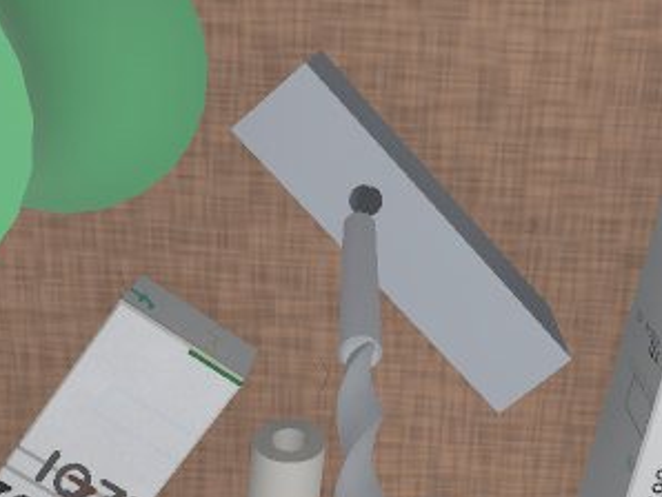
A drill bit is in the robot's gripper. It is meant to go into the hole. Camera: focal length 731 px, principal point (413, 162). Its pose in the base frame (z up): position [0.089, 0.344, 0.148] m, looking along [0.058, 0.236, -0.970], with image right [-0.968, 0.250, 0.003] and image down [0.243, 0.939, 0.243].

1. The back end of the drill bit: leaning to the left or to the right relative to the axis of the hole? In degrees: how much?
right, 6°

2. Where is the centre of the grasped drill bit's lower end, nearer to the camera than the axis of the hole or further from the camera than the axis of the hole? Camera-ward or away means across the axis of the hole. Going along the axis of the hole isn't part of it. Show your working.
Leading end at (359, 225), hole at (365, 200)
Gap along the axis ≈ 9.3 mm
Pushed straight in, it lands at (363, 208)
Its miss has a component of 8.0 px further from the camera
Scale that way ≈ 5.33 px/mm
Offset = 8.0 / 5.33 = 1.5 mm
So: further

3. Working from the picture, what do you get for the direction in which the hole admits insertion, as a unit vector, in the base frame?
[0.00, 0.00, -1.00]

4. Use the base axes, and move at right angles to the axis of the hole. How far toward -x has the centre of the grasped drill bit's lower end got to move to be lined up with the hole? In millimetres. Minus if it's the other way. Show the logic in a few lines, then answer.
Move to the right ≈ 0.2 mm, along [-0.89, 0.45, 0.00]
Move further from the camera ≈ -1.5 mm, along [0.45, 0.89, 0.00]
x: 0.2 × -0.89 + -1.5 × 0.45 = -0.9 mm
So: +0.9

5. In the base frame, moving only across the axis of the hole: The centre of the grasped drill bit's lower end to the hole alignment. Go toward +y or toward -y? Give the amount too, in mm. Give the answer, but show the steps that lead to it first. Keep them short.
Move to the right ≈ 0.2 mm, along [-0.89, 0.45, 0.00]
Move further from the camera ≈ -1.5 mm, along [0.45, 0.89, 0.00]
y: 0.2 × 0.45 + -1.5 × 0.89 = -1.2 mm
So: -y, 1.2 mm

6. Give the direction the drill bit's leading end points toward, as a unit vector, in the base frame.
[0.03, -0.17, -0.98]

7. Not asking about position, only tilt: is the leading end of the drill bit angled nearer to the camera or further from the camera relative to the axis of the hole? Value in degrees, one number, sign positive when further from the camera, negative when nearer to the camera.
-8

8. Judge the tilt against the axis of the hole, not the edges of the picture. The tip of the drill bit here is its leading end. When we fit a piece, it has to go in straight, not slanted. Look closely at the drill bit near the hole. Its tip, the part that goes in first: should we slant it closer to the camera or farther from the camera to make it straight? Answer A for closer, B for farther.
B

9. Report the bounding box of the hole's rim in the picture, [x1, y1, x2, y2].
[348, 184, 382, 216]

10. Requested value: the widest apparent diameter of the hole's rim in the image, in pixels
34 px

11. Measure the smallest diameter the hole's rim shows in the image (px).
32 px

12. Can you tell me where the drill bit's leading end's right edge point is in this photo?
(372, 227)

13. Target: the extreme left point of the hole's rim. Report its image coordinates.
(349, 197)

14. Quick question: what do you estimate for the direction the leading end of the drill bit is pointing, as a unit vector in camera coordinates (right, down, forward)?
[-0.07, -0.39, 0.92]

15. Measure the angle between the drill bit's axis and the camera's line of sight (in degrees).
28°

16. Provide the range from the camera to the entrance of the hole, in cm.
13.1 cm

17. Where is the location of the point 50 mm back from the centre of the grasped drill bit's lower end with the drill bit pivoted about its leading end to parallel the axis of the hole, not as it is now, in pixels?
(325, 387)
